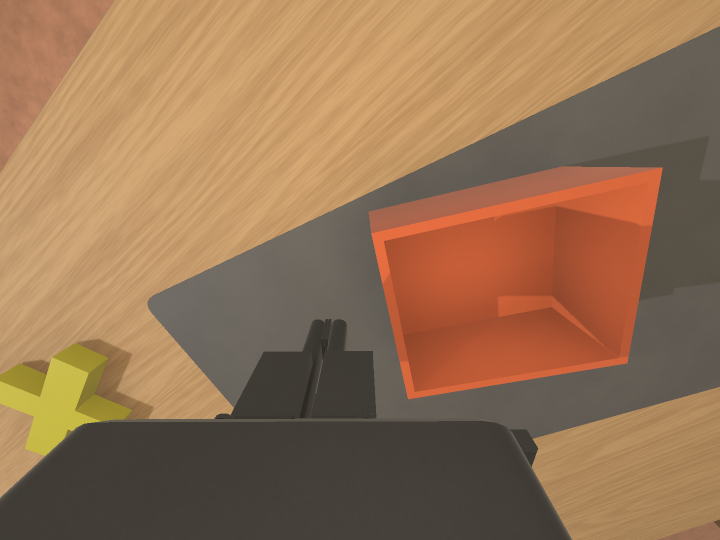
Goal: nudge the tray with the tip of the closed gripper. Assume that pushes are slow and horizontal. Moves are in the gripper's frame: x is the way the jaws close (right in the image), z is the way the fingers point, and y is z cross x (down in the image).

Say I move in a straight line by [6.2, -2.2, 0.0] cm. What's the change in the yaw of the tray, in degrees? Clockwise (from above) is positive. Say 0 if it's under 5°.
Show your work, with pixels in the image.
The push goes from [329, 331] to [465, 287].
In the image, it goes mostly right.
The center of mass is at [481, 276]. Projected to the push's height, it's at [502, 295].
The push's line passes above the center of mass.
Pushing right, above the center of mass, turns it clockwise.
Answer: 10
